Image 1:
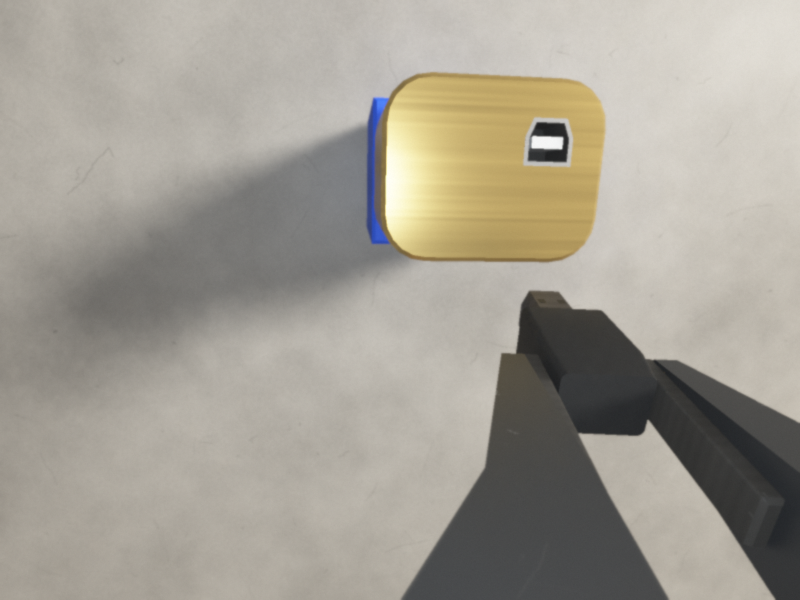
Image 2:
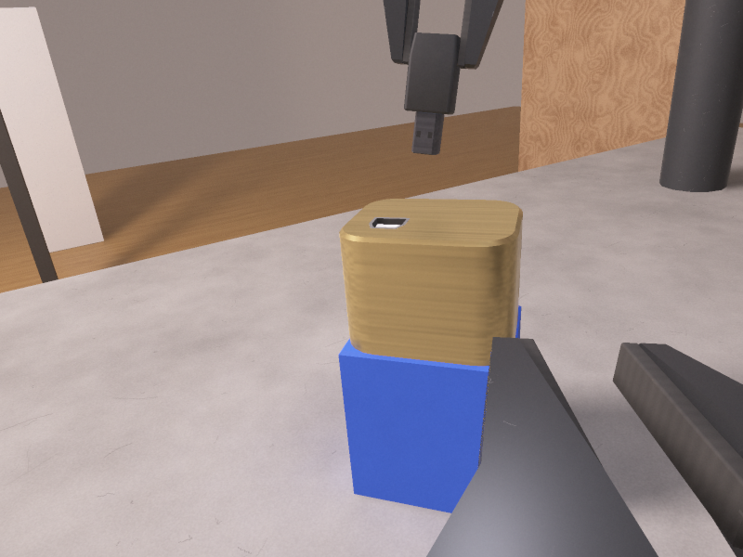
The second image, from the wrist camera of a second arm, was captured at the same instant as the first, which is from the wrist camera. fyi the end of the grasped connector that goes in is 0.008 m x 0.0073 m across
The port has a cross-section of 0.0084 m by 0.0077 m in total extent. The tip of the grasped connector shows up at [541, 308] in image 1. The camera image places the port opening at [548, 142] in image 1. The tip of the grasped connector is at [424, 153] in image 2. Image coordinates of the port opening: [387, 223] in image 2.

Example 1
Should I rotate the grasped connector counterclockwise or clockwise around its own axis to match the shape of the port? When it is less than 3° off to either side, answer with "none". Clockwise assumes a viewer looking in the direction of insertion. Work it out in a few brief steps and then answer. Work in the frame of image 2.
Across its leading end, its midline runs from [412, 151] to [437, 154]
Matched to the port, that would run from [412, 151] to [437, 154]
So it's rolled about 0°
Final answer: none
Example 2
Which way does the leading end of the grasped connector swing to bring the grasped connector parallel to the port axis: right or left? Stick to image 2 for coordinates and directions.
Right
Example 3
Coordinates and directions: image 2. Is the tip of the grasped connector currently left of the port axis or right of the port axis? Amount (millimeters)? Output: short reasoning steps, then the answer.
Leading end at [424, 153], port at [387, 223]
Gap along the axis ≈ 12.1 mm
Pushed straight in, it lands at [425, 191]
Its miss has a component of 38.9 px right
Scale that way ≈ 3.44 px/mm
Offset = 38.9 / 3.44 = 11.3 mm
Final answer: Right, 11.3 mm
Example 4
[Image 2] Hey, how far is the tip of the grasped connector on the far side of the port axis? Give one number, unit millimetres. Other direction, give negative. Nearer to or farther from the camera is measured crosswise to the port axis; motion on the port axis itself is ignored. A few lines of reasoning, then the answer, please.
Image 2: leading end at [424, 153], port at [387, 223]
Image 1: leading end at [541, 308], port at [548, 142]
Let g be the gap along the axis, d the offset away from image 2's camera, and s the offset to the right in image 2
s ≈ 11.3 mm
In image 2 it looks 20.5 mm out along the axis: 0.95 g + 0.31 d - 0.01 s = 20.5
In image 1 it looks 30.1 mm across the axis (down is positive): 1.0 d + 0.03 s = 30.1
Solving: g = 12.0 mm, d = 29.8 mm
Final answer: +29.8
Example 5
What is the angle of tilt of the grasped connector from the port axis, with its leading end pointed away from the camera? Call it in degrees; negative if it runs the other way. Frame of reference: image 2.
-6
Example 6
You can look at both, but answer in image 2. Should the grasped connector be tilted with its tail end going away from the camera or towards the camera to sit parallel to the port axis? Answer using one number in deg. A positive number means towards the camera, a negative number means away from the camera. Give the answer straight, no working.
+6
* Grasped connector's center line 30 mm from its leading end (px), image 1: [595, 392]
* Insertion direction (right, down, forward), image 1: [-0.09, -0.23, 0.97]
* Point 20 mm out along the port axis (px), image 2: [383, 147]
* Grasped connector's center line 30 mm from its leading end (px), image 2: [436, 47]
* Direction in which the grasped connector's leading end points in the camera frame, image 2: [-0.09, 0.95, 0.31]
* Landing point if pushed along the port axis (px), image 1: [520, 294]
